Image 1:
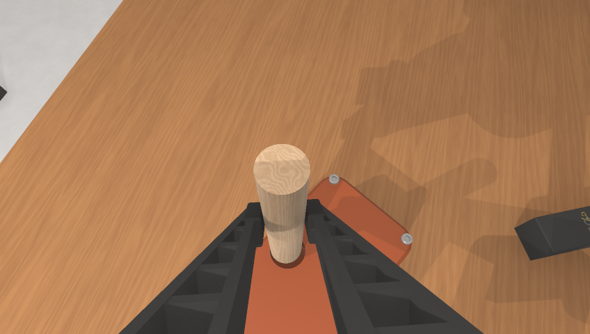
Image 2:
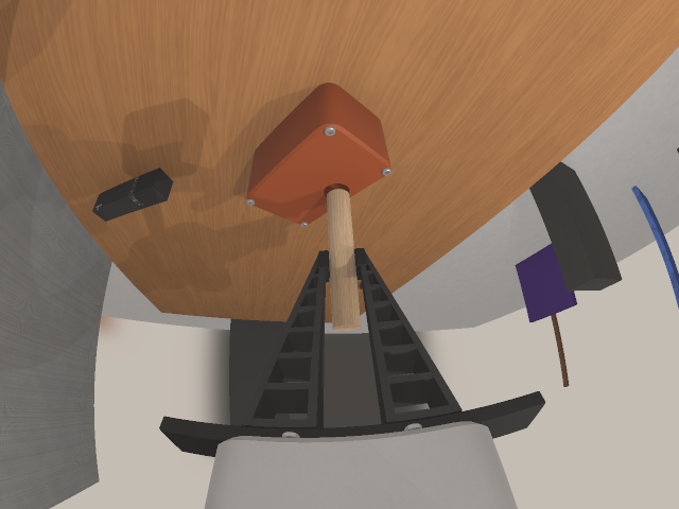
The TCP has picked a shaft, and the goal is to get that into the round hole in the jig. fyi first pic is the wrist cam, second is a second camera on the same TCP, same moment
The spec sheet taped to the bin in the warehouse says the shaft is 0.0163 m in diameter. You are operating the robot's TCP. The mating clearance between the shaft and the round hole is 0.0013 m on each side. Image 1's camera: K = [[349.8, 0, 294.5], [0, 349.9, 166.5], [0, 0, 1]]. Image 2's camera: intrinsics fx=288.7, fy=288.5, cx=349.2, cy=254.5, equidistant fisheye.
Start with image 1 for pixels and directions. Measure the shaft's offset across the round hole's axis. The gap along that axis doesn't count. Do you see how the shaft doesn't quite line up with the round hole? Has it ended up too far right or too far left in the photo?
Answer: It's ended up too far left.
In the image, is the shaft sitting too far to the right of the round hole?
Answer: No
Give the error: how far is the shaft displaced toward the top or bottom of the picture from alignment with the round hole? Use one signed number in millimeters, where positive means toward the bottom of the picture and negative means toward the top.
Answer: -0.9 mm
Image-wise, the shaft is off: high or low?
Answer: High
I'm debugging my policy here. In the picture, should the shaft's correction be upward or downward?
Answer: Downward
